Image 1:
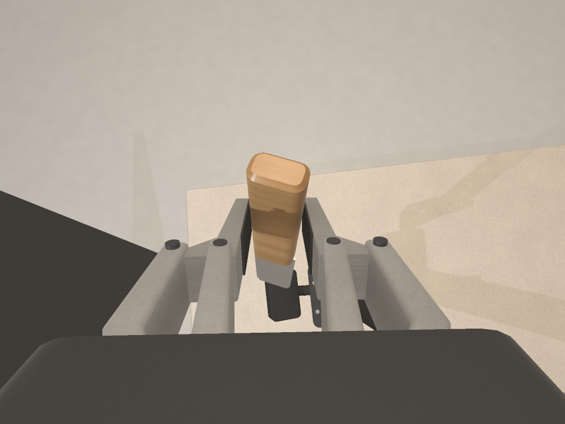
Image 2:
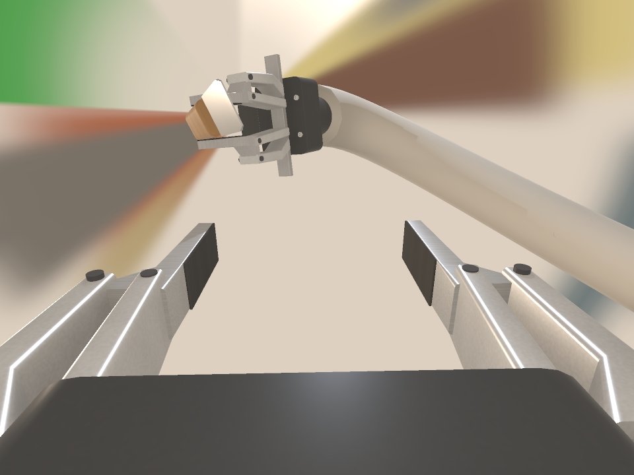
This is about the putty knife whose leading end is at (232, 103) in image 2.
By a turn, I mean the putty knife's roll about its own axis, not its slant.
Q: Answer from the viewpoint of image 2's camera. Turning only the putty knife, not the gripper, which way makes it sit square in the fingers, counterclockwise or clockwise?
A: clockwise
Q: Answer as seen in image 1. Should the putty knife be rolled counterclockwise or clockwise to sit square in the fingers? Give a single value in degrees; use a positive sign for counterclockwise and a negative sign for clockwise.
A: +19
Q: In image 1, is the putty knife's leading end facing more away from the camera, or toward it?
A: away
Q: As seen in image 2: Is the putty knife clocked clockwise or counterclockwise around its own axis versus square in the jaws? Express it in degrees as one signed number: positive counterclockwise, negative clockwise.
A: +19
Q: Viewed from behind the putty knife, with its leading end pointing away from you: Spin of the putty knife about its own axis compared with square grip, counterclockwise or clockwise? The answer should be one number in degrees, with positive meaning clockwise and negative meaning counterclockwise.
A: +19
